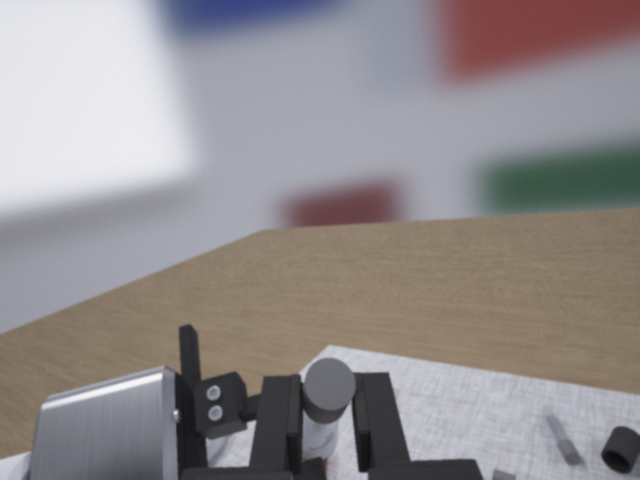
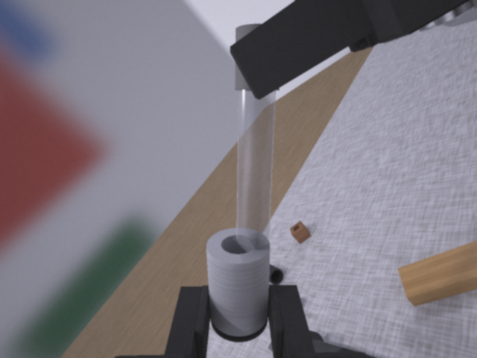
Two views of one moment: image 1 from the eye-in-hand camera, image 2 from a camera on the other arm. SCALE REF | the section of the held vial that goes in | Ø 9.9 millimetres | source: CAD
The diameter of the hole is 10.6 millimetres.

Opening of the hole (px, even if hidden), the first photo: (311, 420)
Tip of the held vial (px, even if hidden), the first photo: (313, 432)
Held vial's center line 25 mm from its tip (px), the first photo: (318, 416)
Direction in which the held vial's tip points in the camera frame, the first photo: [-0.08, 0.59, 0.80]
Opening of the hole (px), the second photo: (238, 244)
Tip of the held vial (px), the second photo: (252, 240)
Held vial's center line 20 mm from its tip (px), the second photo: (254, 177)
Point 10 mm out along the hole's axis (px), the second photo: (237, 215)
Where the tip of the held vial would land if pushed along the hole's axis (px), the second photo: (252, 244)
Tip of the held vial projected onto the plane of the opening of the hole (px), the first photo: (313, 433)
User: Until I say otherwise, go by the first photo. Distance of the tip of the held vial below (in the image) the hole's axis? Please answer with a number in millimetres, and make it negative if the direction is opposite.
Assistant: 4.4
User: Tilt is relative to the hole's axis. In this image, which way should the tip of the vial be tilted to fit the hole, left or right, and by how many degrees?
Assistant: Right, 6 degrees
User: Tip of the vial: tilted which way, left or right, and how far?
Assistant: 6° to the left
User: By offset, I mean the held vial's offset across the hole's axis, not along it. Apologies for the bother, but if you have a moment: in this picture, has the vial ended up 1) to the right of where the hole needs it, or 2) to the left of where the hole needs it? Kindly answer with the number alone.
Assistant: 1
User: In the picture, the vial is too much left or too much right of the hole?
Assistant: Too much right
